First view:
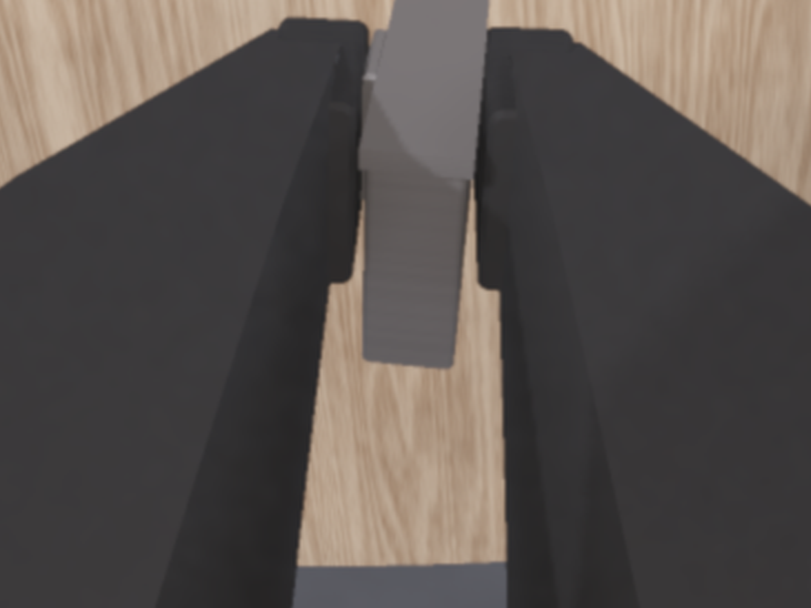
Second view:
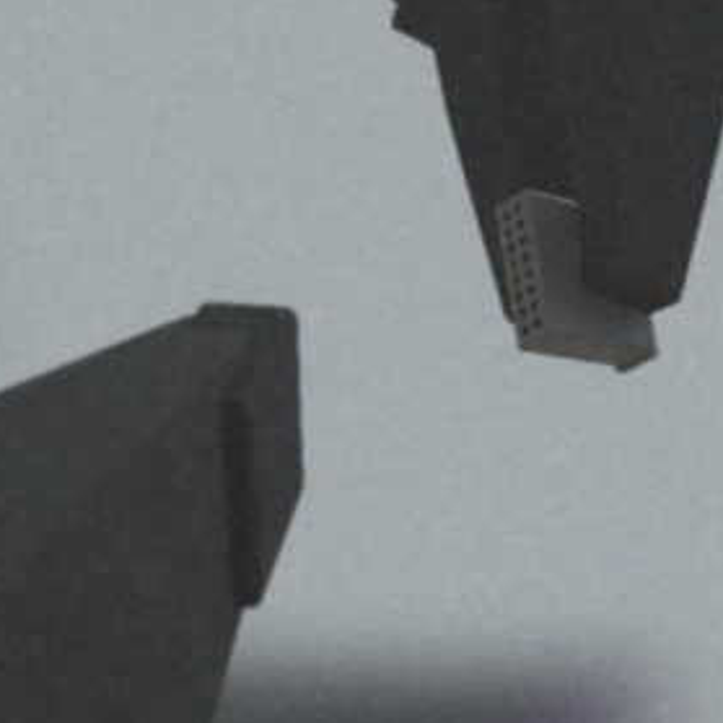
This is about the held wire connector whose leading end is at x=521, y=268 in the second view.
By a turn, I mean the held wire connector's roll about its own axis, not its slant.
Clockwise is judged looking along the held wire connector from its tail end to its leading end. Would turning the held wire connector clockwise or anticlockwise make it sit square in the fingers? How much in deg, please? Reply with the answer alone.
4 deg anticlockwise
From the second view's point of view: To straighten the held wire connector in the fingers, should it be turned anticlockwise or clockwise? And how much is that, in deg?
4 deg clockwise
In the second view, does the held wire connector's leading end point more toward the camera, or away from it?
toward
